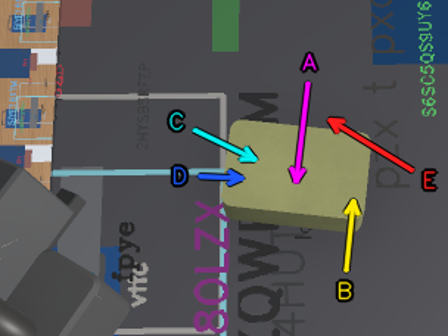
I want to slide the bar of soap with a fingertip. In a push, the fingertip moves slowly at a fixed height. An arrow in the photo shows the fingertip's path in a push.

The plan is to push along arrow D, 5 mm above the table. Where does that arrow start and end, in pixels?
From [199, 176] to [241, 178]

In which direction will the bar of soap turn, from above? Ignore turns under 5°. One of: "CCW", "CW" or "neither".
neither
